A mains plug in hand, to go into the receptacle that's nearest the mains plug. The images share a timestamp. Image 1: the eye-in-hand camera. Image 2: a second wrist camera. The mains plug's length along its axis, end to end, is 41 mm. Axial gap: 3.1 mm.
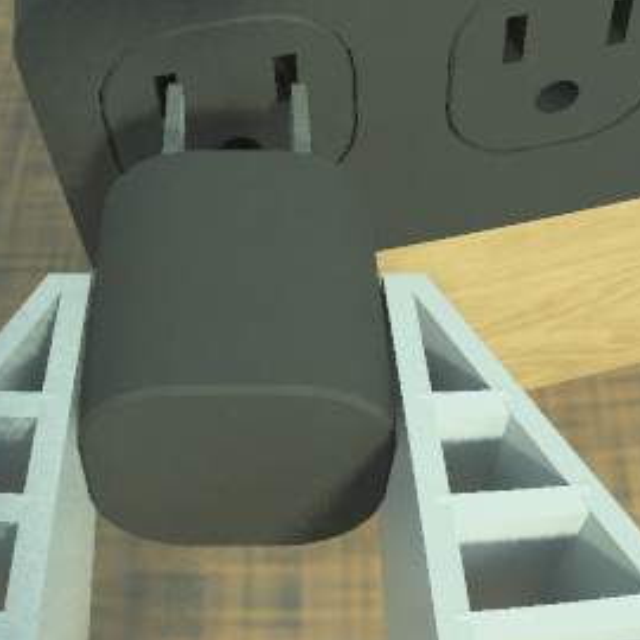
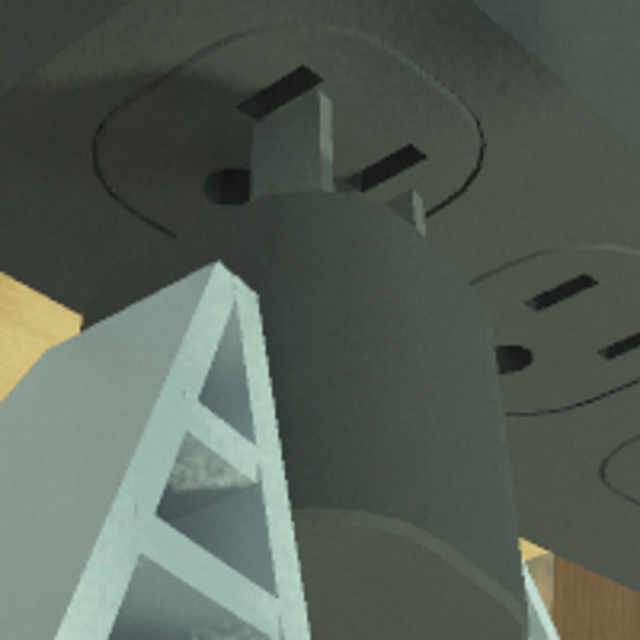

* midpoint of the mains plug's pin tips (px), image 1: (237, 140)
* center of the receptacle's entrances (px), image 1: (232, 119)
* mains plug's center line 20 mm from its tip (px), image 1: (237, 284)
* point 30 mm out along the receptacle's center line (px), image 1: (274, 358)
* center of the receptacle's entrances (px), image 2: (287, 159)
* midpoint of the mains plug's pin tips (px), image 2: (287, 189)
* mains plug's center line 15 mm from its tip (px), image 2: (287, 330)
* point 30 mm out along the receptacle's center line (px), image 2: (282, 496)
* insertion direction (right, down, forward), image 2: [0.01, -0.74, 0.68]
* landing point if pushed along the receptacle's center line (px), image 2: (287, 159)
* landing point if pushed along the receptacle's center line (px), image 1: (233, 119)
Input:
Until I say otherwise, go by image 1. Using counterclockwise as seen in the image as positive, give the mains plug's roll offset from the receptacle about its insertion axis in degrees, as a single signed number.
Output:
-6
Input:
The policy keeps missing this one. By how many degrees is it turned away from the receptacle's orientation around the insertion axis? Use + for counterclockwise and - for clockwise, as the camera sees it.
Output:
-6°
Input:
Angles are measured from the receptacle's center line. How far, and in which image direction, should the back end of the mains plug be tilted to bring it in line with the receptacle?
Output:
7° to the right
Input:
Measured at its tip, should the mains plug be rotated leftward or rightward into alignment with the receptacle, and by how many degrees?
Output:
Leftward, 7°
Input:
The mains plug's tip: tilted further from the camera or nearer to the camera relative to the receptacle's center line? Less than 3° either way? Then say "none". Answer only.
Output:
further
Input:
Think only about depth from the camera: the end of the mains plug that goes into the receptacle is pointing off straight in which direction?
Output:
Away from the camera
